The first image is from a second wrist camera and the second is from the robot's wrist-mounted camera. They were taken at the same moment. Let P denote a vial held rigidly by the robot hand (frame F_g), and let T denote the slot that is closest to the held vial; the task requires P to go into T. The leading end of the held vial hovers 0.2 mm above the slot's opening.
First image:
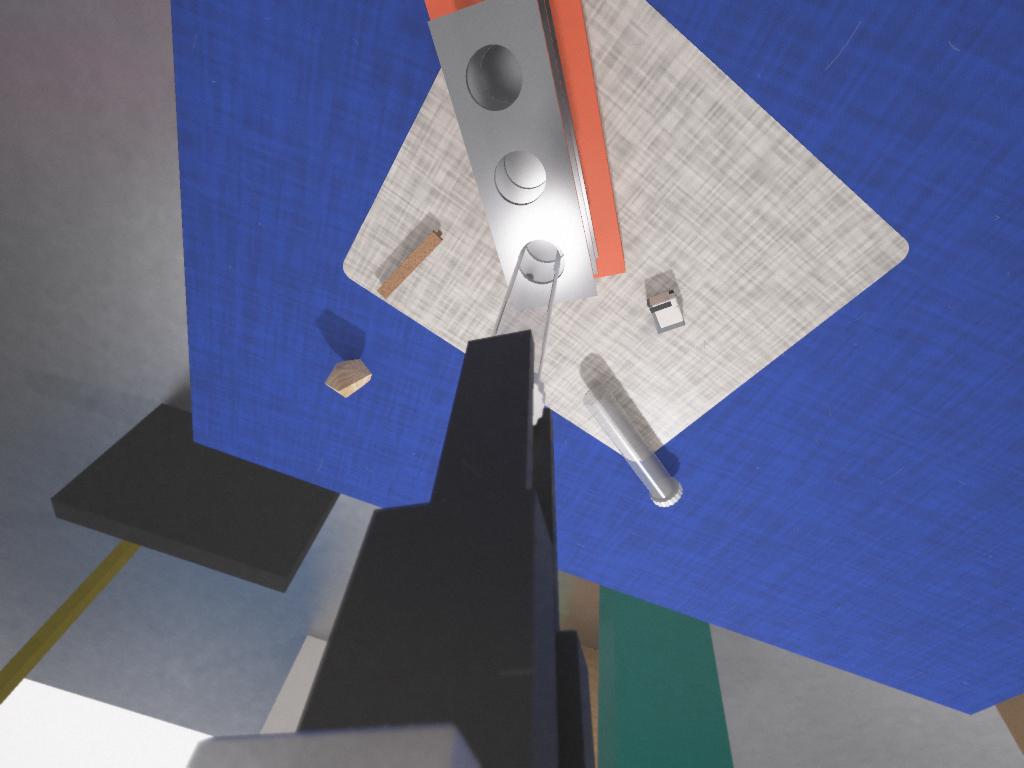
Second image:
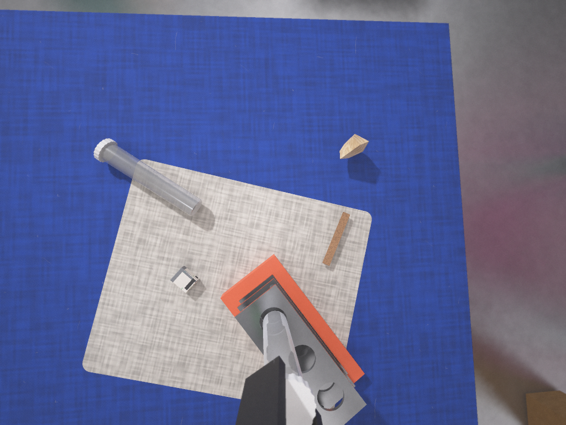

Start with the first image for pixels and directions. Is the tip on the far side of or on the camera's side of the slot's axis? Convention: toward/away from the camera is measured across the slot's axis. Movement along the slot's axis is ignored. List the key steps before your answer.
The first image: tip at (539, 259), slot at (541, 262)
The second image: tip at (274, 322), slot at (273, 321)
Let g be the gap along the axis, d the offset away from the first image's camera, and s the offset to the right in the first image
s ≈ -1.0 mm
In the first image it looks -1.1 mm out along the axis: 0.39 g + 0.92 d = -1.1
In the second image it looks 1.3 mm out along the axis: 0.32 g - 0.95 d - 0.01 s = 1.3
Solving: g = 0.2 mm, d = -1.3 mm
Final answer: Camera's side

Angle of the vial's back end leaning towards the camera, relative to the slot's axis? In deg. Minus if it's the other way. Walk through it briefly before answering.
If it were straight, the vial would be seen about 23° from end-on
It's seen about 23° from end-on
Its back end leans 23 - 23 = 0°
Final answer: 0

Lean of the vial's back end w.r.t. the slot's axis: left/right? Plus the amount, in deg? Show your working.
Tip at (539, 259)
50 mm back along its center line: (527, 307)
If it were straight, that would be at (526, 306)
The difference has a component of 0.8 px right
At about 2.5 px/mm, that's 0.8 / 2.5 = 0.3 mm
Its back end leans asin(0.3 / 50) = 0° that way
Final answer: 0°

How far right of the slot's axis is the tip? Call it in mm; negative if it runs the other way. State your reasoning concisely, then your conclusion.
Tip at (539, 259), slot at (541, 262)
Gap along the axis ≈ 0.2 mm
Pushed straight in, it lands at (539, 259)
Its miss has a component of 2.2 px left
Scale that way ≈ 2.08 px/mm
Offset = 2.2 / 2.08 = 1.1 mm
Final answer: -1.1
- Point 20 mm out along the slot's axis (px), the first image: (536, 279)
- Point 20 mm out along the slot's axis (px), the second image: (274, 330)
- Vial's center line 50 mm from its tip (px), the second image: (278, 348)
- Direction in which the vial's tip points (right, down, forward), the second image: [-0.08, 0.07, 0.99]
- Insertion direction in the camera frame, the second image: [-0.09, 0.06, 0.99]
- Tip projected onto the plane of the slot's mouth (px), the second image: (274, 322)

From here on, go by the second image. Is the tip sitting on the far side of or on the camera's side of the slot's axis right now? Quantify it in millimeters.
Far side, 1.3 mm
